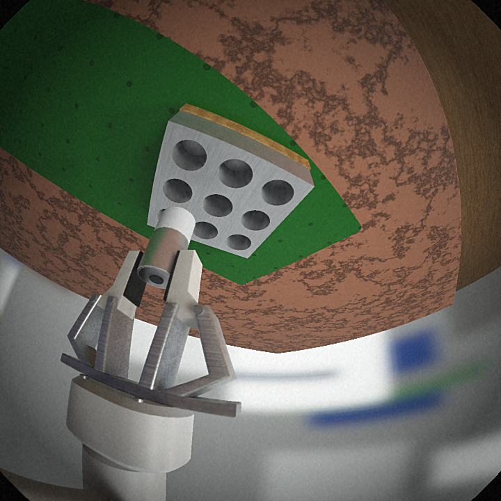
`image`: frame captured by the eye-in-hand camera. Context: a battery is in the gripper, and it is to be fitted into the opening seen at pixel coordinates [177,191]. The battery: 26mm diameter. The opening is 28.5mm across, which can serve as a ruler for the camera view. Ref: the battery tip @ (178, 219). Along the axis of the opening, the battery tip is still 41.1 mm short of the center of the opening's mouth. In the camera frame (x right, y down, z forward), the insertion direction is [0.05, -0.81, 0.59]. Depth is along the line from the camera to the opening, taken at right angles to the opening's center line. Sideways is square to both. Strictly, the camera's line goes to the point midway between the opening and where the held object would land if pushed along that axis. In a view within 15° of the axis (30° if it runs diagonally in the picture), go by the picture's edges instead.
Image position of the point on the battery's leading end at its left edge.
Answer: (162, 212)
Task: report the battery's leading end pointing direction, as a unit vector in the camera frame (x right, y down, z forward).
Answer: [0.05, -0.78, 0.62]
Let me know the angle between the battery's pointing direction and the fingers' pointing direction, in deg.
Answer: 1.2°
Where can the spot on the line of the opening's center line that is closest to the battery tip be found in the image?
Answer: (162, 224)
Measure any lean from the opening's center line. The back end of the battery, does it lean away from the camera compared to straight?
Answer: No
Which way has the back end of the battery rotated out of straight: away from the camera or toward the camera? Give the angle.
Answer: Toward the camera, 2.1°
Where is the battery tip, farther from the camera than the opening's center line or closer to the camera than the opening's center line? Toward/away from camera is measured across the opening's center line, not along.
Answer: closer
